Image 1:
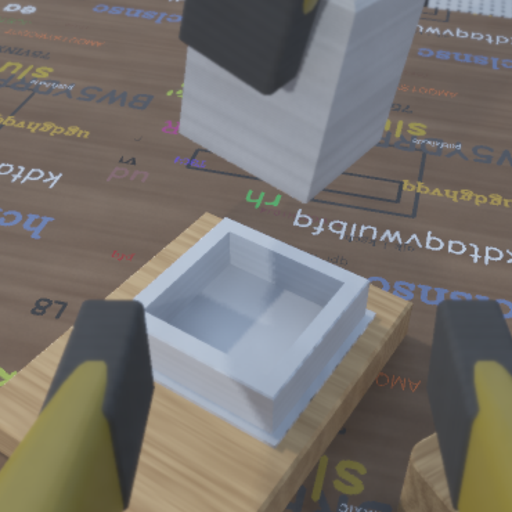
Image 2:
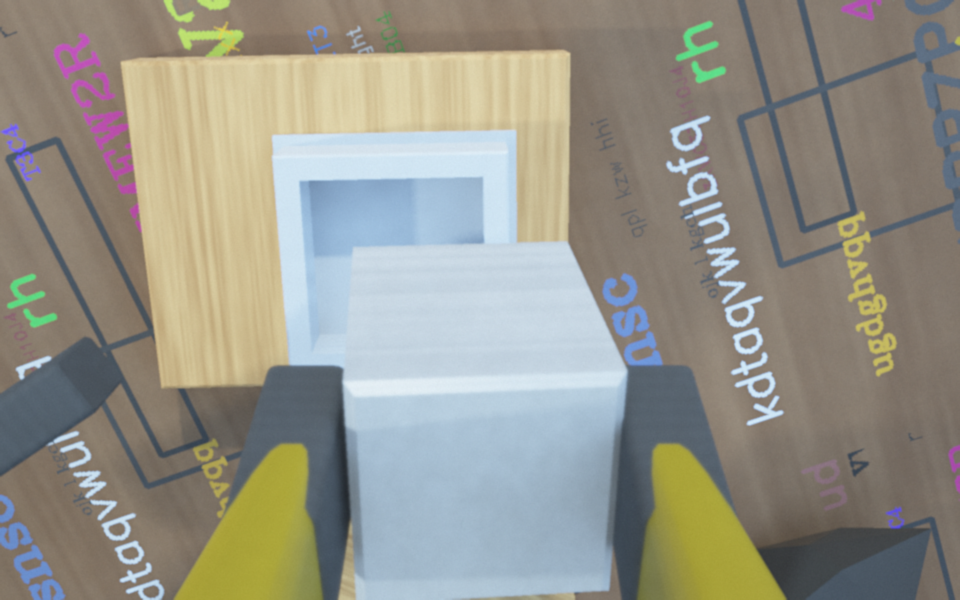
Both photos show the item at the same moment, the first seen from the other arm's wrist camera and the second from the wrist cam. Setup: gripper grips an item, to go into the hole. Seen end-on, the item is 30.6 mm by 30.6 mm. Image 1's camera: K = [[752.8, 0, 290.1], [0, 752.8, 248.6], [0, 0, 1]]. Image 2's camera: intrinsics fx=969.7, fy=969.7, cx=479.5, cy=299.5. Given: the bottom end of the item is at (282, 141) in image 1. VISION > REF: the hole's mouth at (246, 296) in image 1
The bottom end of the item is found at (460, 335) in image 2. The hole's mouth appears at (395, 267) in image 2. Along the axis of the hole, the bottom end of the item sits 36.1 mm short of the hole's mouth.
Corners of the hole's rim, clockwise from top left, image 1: (142, 310), (229, 231), (344, 282), (267, 375)
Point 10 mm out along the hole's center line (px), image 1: (246, 264)
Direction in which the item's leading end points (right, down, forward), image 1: [-0.19, 0.73, 0.66]
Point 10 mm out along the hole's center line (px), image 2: (391, 282)
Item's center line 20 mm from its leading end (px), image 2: (471, 405)
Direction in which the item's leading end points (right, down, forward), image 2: [-0.09, -0.42, 0.90]
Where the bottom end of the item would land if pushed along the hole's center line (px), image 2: (460, 271)
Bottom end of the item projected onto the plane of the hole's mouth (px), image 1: (278, 268)

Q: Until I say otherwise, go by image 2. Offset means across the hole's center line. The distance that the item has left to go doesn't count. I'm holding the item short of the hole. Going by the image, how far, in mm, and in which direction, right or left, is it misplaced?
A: 12.1 mm, right

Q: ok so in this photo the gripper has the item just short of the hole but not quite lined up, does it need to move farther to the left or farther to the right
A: farther to the left

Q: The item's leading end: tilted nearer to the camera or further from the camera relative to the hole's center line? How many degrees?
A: 7 degrees nearer

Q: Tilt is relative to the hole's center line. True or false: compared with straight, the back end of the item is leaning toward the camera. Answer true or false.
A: false

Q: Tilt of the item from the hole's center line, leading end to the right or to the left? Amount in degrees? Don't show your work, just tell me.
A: 5 degrees left

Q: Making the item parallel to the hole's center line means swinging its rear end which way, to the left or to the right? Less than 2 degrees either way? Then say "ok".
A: Left

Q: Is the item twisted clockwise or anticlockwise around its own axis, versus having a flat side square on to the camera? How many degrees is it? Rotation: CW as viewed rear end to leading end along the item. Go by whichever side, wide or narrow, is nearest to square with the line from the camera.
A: 8 degrees clockwise

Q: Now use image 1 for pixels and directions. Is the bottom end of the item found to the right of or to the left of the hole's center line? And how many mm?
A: 7.3 mm right
